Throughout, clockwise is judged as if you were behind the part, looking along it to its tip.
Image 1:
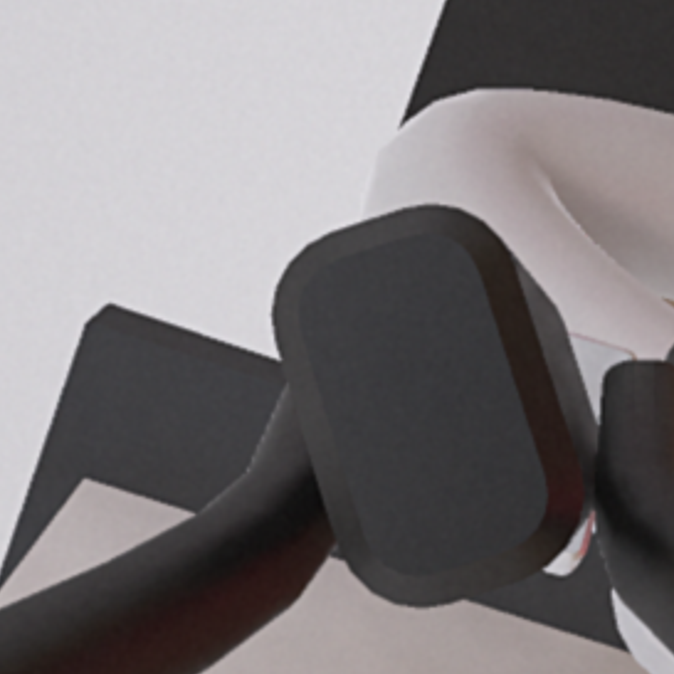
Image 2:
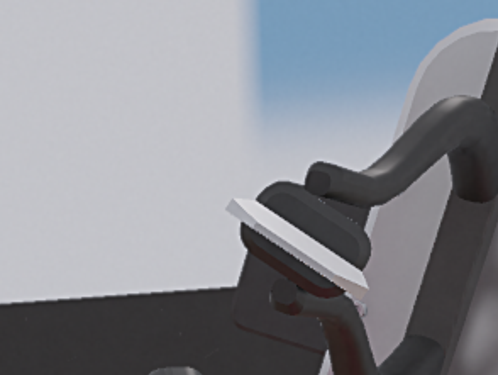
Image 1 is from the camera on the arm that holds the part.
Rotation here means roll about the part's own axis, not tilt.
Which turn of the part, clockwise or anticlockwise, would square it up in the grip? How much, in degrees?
clockwise, 18°
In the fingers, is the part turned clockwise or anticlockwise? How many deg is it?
anticlockwise, 18°
